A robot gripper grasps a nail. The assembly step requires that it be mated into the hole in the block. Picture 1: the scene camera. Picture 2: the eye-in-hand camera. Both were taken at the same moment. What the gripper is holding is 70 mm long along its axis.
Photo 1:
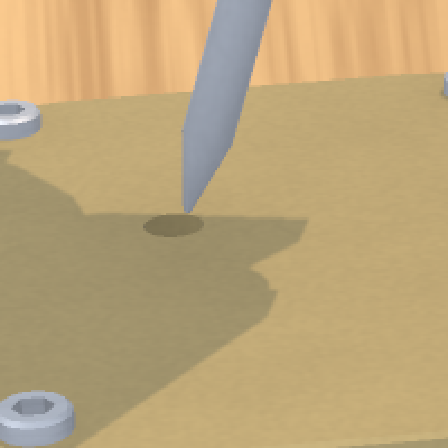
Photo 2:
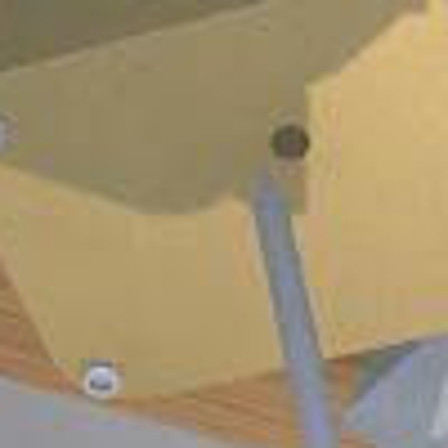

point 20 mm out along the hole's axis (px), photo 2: (293, 250)
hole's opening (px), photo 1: (173, 225)
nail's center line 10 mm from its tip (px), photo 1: (223, 76)
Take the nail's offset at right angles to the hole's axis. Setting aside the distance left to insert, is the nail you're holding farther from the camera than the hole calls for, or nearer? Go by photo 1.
Nearer
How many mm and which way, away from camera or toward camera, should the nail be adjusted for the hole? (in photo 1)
3 mm away from the camera.
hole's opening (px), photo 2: (290, 143)
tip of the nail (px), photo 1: (186, 211)
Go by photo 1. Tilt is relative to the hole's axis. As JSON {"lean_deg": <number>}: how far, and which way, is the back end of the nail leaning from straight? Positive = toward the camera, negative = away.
{"lean_deg": -5.9}
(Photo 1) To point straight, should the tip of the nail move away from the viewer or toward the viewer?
away
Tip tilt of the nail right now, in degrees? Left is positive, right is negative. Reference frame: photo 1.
+18.0°
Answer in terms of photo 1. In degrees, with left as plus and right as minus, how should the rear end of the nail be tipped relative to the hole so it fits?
+18.0°
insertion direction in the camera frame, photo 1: [0.06, 0.85, 0.52]
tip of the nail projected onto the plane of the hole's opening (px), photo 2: (261, 156)
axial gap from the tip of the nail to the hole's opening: 2 mm
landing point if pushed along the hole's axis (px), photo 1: (188, 243)
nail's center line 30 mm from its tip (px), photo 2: (312, 401)
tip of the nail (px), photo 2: (261, 168)
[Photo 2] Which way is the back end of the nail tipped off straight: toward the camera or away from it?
The back end is tipped away from the camera.
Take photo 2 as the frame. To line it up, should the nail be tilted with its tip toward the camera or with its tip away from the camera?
Tilt it 16.6° with its tip away from the camera.
